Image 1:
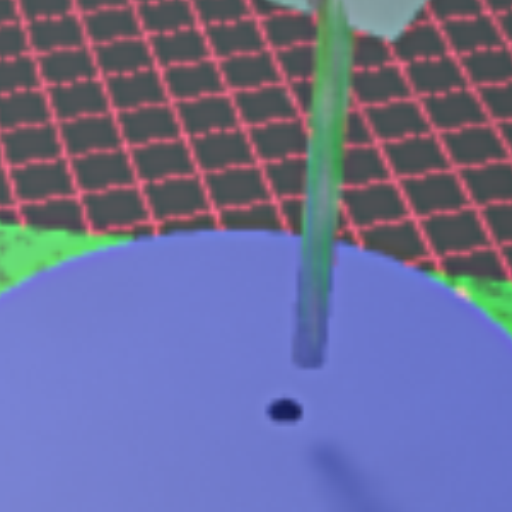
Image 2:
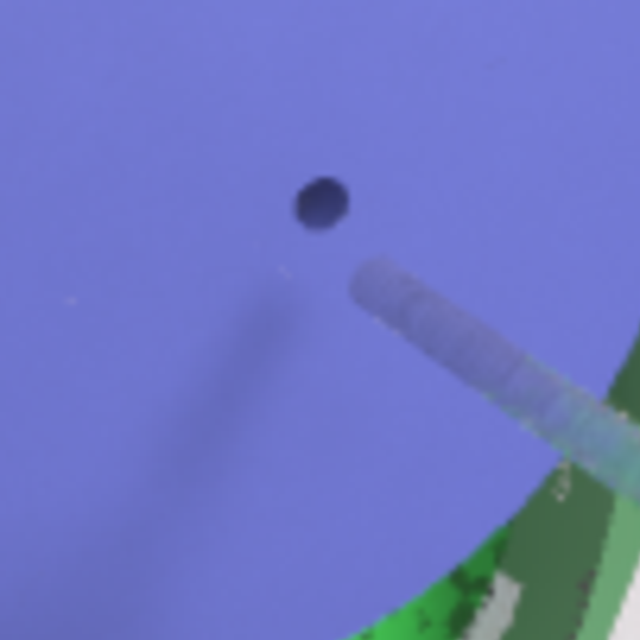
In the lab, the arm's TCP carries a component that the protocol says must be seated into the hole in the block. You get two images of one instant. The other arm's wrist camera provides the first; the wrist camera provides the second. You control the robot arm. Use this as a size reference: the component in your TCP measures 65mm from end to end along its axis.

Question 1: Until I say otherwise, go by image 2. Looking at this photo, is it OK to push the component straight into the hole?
No. Tilt the component's back end 6.0° left, pivoting on its tip. Move the component 2.9 mm up in the image. Then slide it straight in.
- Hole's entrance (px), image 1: (285, 410)
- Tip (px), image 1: (308, 359)
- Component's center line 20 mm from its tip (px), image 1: (320, 219)
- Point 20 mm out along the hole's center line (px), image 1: (288, 290)
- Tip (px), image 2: (374, 282)
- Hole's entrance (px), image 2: (322, 205)
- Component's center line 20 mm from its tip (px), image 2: (508, 376)
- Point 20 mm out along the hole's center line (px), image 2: (420, 296)
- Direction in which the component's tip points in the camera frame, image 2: [-0.60, -0.22, 0.77]
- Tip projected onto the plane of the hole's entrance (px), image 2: (327, 238)
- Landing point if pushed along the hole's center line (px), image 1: (305, 416)
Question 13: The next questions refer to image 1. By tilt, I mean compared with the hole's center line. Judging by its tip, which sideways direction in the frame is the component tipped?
Left
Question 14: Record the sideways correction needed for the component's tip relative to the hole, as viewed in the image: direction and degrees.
Right, 2.5°
